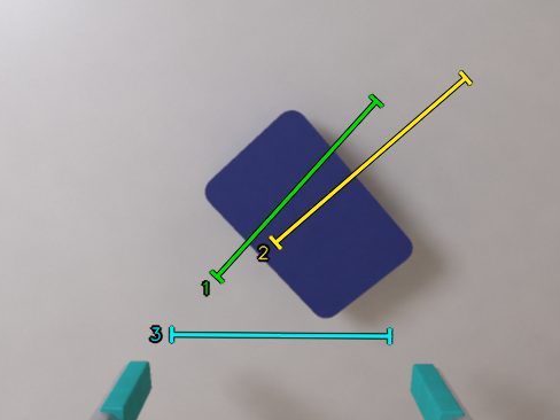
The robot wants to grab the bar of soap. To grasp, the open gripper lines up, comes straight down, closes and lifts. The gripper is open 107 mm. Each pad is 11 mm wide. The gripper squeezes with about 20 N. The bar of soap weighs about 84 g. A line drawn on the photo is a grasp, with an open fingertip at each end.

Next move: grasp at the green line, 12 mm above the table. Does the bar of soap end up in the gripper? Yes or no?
Yes
